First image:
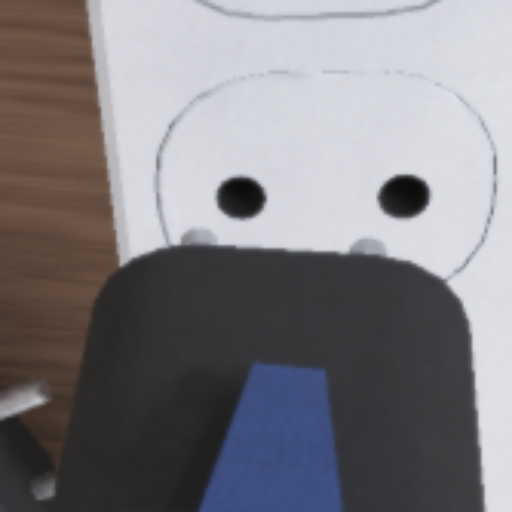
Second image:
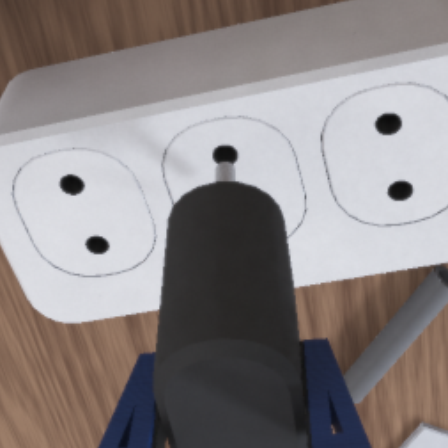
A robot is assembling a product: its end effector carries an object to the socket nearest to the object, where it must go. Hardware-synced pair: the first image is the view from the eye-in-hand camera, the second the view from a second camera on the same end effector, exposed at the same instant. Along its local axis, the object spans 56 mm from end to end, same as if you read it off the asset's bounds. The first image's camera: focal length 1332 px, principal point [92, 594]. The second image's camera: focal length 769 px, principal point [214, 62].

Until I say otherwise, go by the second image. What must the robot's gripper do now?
Twist the object 6° counterclockwise, as seen from its tail end. Shift the object 0.1 cm right and 0.4 cm farther from the camera. Then slide it straight in.
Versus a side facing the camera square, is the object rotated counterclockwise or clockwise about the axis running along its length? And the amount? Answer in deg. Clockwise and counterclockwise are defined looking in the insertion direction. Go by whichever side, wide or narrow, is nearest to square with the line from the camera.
8° counterclockwise
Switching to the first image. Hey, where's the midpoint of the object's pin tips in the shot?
[283, 246]
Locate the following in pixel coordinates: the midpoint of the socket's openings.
[321, 197]
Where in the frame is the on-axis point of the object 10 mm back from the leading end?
[279, 300]
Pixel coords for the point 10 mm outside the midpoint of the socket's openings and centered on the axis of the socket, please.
[316, 248]
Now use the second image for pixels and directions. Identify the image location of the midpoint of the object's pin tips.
[231, 202]
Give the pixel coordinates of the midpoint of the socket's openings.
[235, 187]
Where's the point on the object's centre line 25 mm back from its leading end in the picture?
[232, 287]
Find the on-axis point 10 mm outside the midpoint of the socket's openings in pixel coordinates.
[234, 215]
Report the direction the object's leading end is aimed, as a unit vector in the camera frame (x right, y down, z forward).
[0.01, -0.50, 0.86]
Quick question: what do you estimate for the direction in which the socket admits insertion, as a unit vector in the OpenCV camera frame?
[0.03, -0.47, 0.88]
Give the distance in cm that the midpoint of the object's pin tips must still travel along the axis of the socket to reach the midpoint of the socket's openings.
1.0 cm
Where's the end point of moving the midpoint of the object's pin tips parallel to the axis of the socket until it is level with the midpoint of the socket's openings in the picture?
[232, 175]
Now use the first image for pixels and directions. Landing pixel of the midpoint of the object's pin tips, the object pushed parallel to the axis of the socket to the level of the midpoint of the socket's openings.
[289, 196]
